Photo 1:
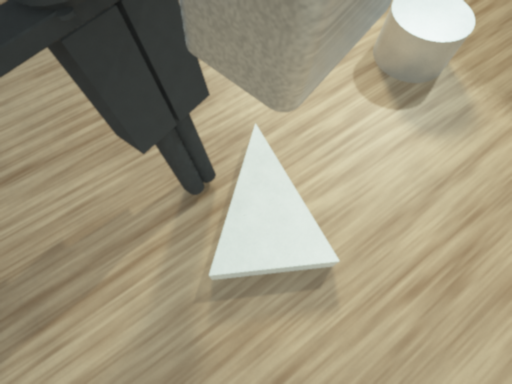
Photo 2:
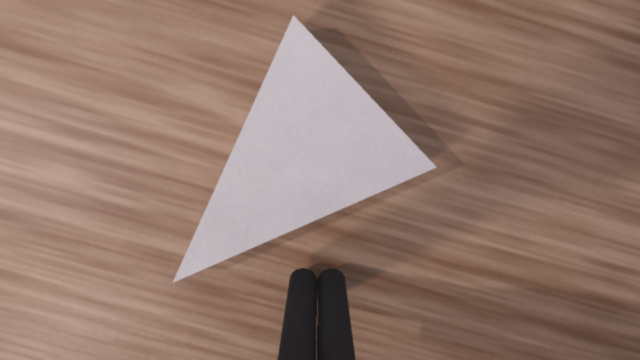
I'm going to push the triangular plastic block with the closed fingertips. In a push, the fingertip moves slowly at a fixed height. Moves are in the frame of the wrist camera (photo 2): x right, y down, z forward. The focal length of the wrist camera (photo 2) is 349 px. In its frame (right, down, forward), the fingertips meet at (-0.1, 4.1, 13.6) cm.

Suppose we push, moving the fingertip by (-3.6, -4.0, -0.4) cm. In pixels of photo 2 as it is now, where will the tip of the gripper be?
(222, 182)

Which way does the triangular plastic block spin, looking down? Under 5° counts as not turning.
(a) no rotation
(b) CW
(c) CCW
b
